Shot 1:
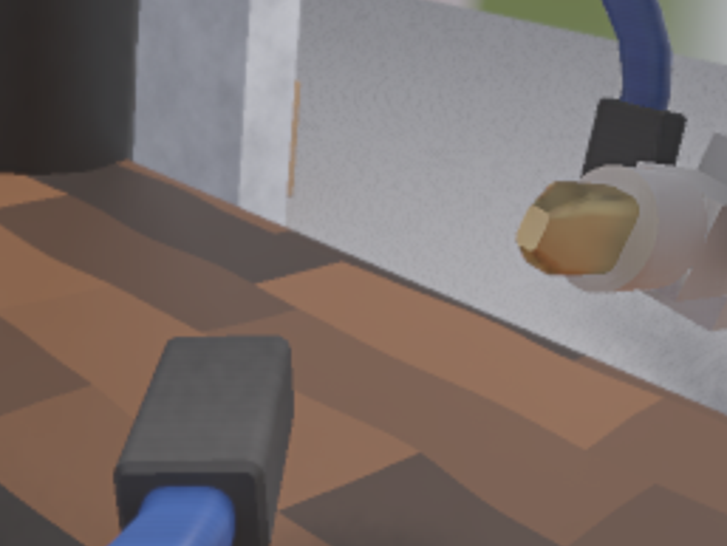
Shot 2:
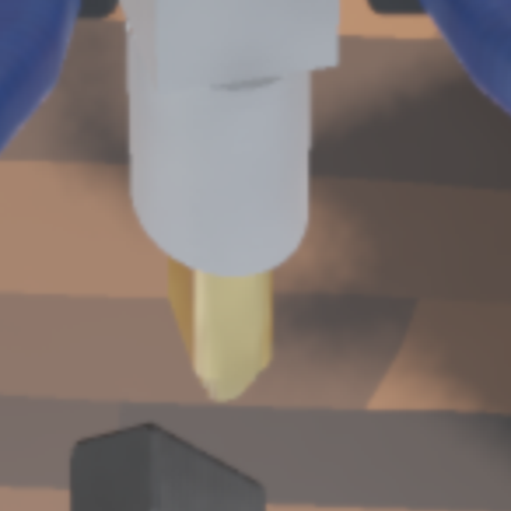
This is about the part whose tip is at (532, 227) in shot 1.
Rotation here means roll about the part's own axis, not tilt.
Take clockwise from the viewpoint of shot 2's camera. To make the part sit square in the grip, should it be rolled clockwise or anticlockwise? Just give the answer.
Clockwise

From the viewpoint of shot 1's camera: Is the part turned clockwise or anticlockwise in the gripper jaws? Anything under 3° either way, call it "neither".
Clockwise

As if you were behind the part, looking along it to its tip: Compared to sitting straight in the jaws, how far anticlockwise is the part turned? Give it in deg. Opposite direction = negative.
11

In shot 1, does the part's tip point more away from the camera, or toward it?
Toward

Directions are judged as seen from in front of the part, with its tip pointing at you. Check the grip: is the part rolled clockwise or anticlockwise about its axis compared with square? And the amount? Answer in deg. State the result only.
11° clockwise
